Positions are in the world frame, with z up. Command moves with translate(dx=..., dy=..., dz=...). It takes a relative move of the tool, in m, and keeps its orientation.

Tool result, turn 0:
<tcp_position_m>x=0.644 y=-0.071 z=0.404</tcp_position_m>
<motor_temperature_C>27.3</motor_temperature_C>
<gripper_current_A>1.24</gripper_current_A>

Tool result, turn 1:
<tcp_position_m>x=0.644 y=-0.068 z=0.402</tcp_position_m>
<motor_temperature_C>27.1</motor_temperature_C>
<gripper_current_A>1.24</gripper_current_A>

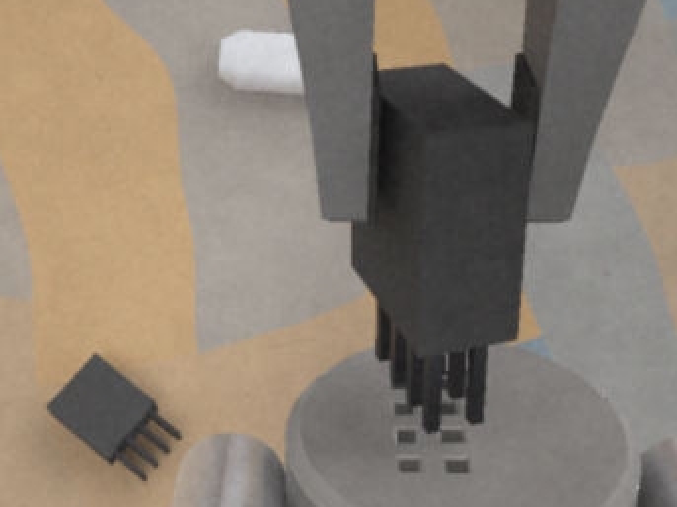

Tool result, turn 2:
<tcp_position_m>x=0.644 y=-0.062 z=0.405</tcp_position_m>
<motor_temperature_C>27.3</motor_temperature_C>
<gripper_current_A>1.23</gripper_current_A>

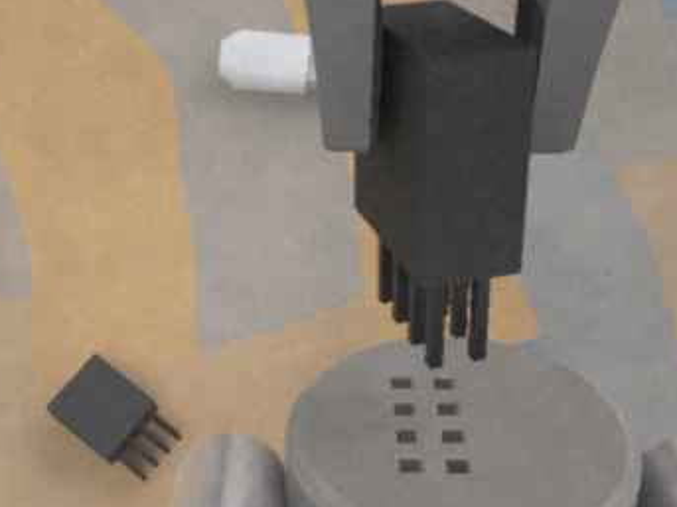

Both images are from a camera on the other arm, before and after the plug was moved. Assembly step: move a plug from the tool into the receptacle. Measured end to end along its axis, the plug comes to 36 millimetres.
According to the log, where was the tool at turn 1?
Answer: x=0.644 y=-0.068 z=0.402
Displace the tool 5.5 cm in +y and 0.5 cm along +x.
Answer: translate(dx=0.005, dy=0.055, dz=0.000)
